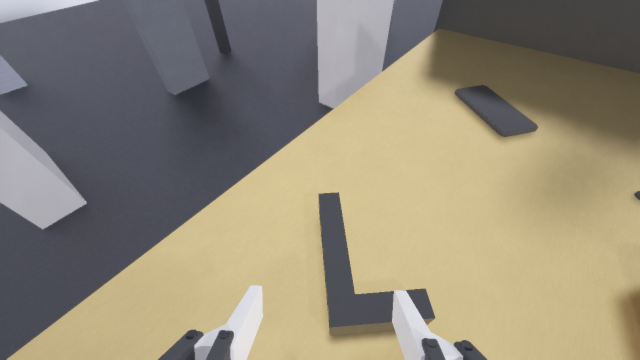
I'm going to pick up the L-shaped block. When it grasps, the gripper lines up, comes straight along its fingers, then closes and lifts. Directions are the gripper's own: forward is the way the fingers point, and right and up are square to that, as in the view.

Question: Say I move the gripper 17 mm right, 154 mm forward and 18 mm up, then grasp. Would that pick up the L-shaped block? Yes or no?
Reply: Yes

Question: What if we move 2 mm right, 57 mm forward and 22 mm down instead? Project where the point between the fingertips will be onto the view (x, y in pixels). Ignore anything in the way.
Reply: (329, 286)

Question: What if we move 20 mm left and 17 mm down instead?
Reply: (293, 328)
